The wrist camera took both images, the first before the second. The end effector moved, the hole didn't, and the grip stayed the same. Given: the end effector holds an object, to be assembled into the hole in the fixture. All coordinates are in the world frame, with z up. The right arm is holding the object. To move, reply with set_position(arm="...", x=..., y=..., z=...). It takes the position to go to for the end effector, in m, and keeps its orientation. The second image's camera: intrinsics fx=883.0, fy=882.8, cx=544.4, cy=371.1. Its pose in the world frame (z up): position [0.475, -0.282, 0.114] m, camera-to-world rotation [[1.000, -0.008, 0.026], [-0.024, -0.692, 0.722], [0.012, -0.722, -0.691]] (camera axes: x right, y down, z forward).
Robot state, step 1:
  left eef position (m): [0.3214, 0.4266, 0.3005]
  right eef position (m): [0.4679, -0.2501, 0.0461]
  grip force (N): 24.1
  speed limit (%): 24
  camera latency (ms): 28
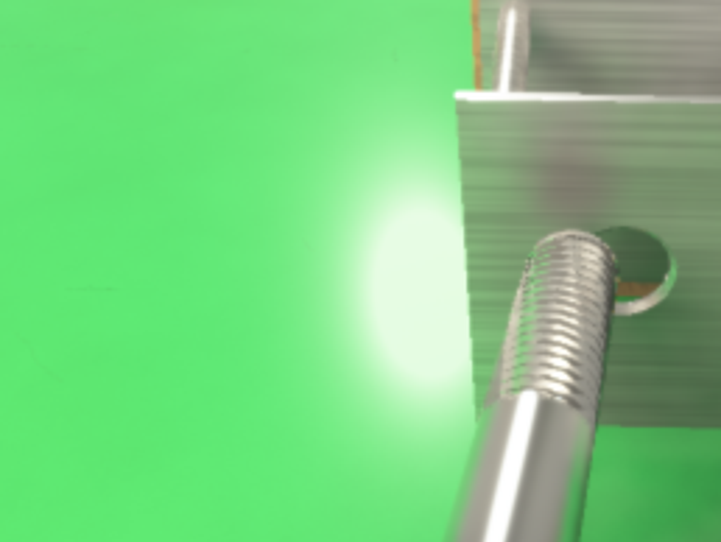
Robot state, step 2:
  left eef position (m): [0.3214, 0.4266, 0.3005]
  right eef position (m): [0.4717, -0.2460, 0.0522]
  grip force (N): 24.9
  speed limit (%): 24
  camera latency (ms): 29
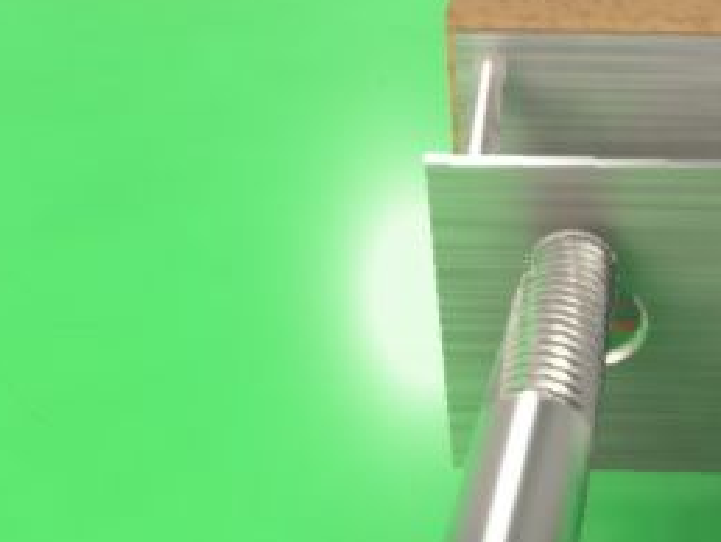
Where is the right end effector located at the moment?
[0.4717, -0.2460, 0.0522]
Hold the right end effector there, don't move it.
set_position(arm="right", x=0.4717, y=-0.2460, z=0.0522)
